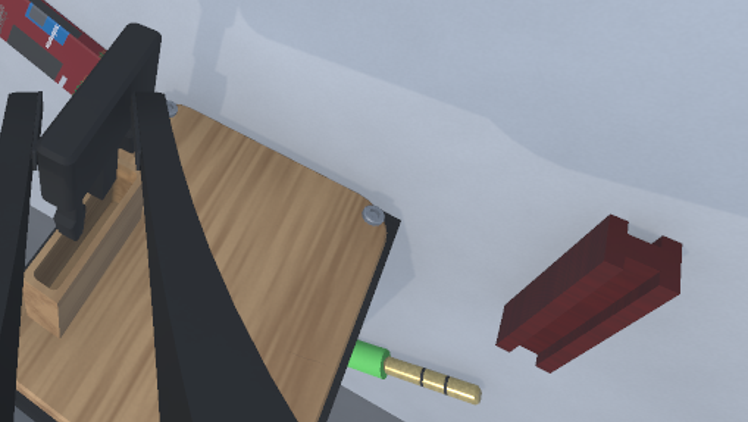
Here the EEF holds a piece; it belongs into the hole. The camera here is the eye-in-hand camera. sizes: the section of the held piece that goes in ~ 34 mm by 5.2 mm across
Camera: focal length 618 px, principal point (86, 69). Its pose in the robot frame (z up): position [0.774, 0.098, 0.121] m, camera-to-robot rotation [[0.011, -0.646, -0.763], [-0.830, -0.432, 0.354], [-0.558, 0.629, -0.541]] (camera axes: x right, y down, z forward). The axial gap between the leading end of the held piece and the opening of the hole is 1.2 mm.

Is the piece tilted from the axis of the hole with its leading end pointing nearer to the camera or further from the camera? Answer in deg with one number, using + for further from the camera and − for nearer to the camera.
0

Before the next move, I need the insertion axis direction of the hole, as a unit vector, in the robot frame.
[-1.00, 0.00, 0.00]

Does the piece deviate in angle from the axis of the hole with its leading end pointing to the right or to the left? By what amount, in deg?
1° right

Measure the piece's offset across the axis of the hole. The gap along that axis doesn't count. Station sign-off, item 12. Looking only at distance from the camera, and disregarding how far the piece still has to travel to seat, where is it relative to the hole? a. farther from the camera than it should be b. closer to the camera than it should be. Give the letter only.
a

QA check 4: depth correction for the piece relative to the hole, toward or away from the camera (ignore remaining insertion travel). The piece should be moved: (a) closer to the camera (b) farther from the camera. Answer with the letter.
a

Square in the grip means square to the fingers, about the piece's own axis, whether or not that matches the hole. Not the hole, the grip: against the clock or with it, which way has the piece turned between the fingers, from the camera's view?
with

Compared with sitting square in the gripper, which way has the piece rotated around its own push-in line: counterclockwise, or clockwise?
It has rotated clockwise, by 31 degrees.

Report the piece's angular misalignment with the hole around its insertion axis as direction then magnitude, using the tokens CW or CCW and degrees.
CCW 3

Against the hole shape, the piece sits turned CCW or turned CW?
CCW

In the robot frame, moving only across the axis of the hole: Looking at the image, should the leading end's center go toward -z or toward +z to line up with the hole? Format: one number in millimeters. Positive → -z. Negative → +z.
-9.0

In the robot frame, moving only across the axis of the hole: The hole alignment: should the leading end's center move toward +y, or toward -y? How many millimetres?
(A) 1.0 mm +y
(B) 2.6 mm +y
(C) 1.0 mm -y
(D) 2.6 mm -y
D

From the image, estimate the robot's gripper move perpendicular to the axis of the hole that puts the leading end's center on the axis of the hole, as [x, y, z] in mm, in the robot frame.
[0.0, -2.6, 9.0]

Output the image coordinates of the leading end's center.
(100, 185)

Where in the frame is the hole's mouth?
(88, 222)

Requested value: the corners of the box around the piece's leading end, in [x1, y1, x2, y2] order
[57, 136, 138, 242]

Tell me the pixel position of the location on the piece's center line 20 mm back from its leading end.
(101, 139)

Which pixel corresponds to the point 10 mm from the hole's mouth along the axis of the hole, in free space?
(88, 201)

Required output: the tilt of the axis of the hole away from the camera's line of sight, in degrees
26

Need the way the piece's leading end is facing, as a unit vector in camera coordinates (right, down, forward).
[0.00, 0.65, 0.76]

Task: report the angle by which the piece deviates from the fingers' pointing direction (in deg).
74

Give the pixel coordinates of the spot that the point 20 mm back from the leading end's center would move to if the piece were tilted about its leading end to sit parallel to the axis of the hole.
(102, 139)

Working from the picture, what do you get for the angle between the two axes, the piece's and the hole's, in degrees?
1
